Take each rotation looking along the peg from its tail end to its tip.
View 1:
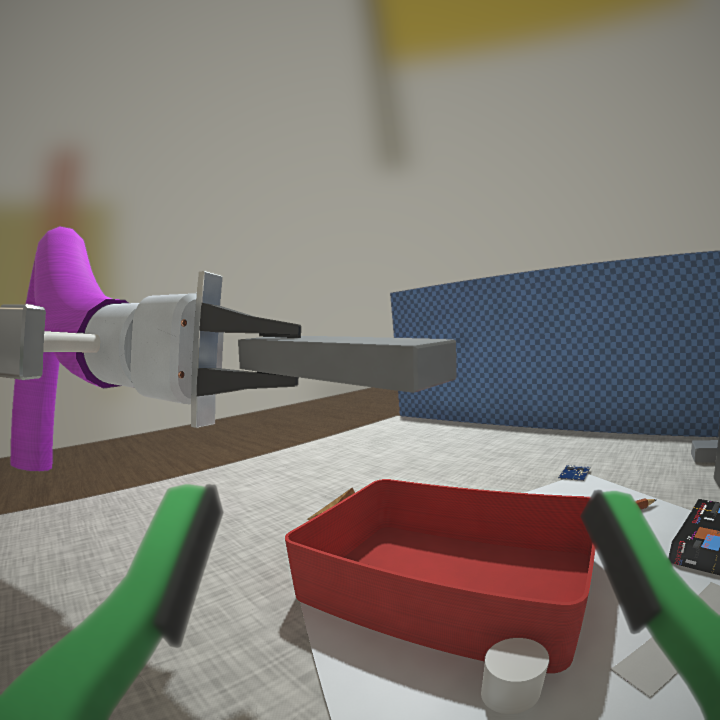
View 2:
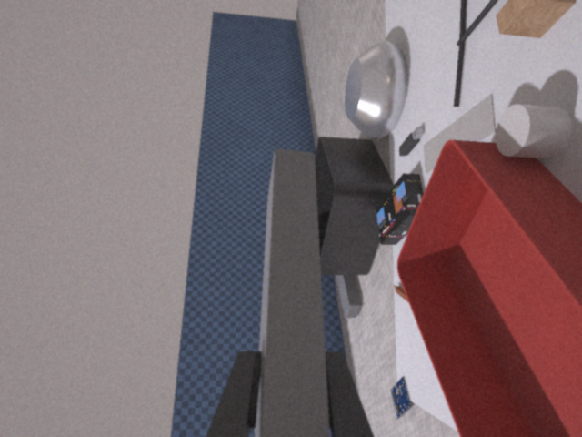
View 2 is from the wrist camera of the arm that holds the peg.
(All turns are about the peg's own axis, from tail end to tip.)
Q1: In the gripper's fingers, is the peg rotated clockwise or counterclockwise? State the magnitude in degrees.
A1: clockwise, 8°
